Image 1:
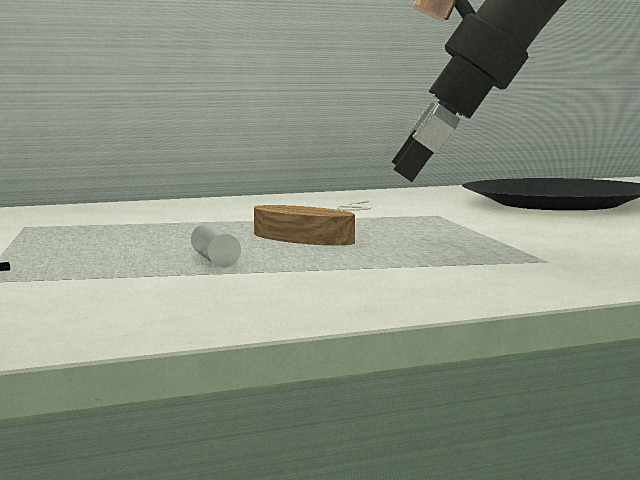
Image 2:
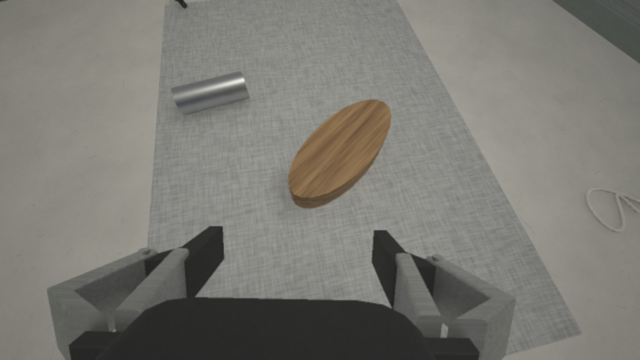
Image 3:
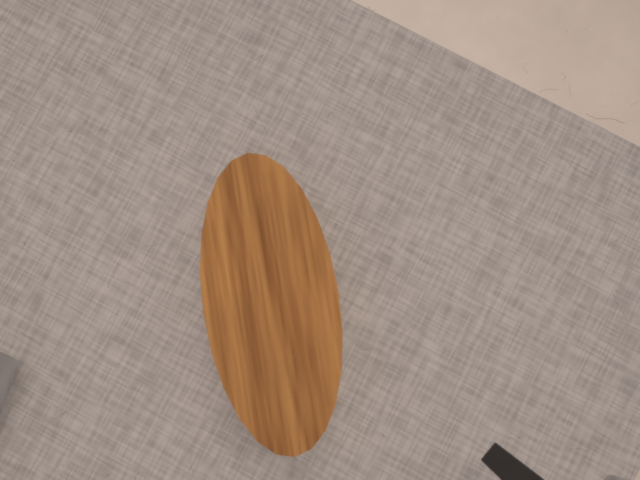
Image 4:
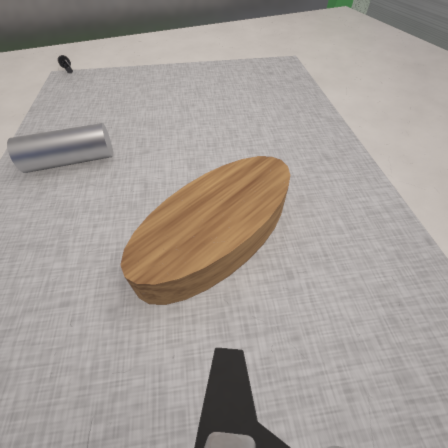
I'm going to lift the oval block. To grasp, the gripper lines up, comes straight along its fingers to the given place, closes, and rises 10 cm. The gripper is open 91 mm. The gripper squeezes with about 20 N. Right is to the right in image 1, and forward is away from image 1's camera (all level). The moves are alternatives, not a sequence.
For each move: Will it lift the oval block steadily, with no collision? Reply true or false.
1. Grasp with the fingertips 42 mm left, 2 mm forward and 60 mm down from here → false
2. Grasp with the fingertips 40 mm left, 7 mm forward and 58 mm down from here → false
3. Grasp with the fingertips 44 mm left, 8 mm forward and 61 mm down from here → false
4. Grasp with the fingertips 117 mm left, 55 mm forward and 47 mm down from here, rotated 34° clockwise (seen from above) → true
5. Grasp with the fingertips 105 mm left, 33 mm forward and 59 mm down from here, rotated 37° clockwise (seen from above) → true
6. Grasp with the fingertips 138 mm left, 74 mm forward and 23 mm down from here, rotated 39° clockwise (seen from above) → false
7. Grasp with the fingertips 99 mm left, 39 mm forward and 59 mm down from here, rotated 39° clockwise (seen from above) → true
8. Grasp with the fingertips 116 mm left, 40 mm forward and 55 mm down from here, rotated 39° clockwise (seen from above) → true
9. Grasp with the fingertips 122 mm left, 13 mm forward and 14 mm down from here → false
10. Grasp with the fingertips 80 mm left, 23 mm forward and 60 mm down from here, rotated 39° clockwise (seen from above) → true
